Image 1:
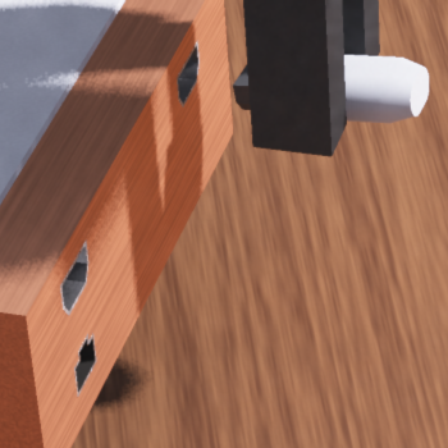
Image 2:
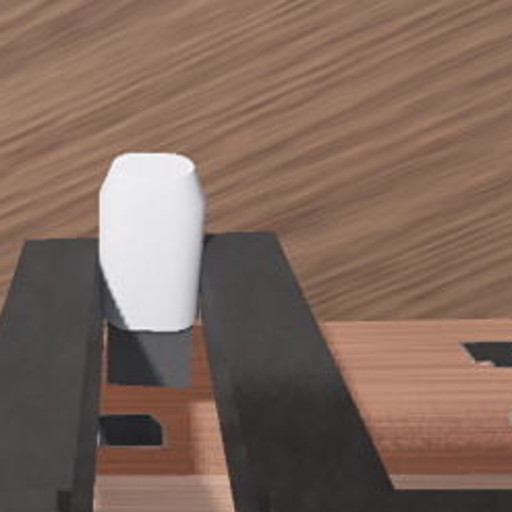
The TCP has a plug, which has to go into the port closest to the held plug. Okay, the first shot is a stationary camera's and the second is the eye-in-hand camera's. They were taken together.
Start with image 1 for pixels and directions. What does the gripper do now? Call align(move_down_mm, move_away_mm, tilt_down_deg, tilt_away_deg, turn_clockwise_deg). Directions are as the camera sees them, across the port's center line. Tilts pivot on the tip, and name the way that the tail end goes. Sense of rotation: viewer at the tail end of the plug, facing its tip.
align(0.2, 7.1, 4, 7, 0)

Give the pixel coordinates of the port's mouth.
(188, 76)

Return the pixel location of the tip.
(246, 82)

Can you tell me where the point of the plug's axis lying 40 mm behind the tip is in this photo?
(400, 90)

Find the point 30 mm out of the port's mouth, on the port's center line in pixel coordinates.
(305, 90)

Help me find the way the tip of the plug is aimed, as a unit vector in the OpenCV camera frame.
[-0.95, -0.08, 0.31]

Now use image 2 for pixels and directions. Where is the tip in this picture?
(147, 370)

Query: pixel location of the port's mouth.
(123, 429)

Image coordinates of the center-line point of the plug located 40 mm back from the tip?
(152, 189)

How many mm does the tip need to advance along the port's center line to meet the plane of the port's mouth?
16.8 mm

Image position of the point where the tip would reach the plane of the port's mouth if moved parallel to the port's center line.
(151, 444)

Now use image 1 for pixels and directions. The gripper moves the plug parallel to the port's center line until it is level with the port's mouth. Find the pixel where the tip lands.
(180, 75)

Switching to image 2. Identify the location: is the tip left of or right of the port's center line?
right

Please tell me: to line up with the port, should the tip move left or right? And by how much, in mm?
left, 5.6 mm
